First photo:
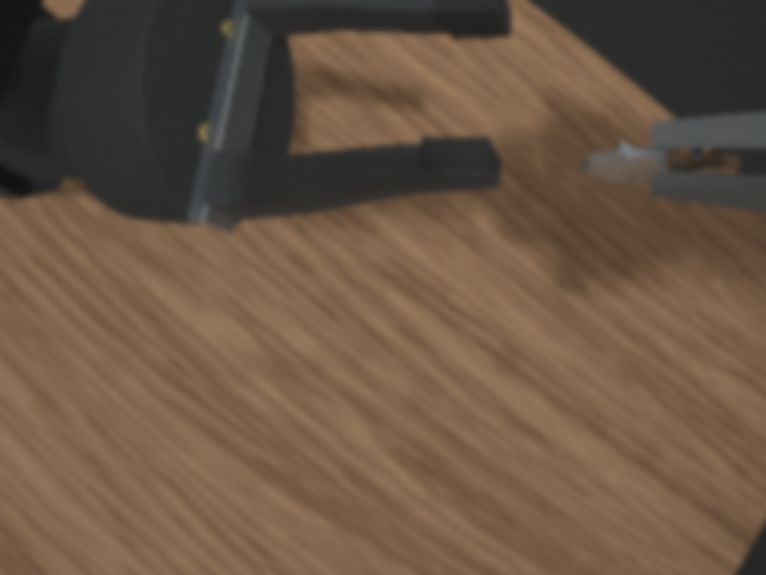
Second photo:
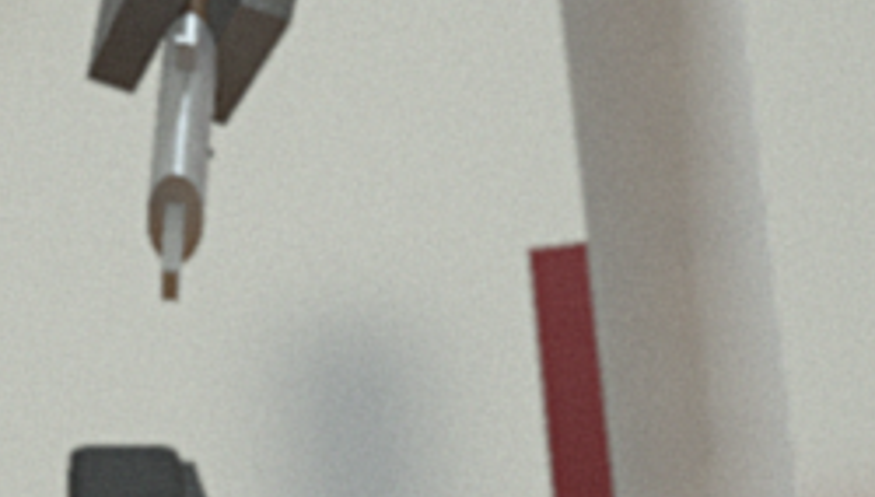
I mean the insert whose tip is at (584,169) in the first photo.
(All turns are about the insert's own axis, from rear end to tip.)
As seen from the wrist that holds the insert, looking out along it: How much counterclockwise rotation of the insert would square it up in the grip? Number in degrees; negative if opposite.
18
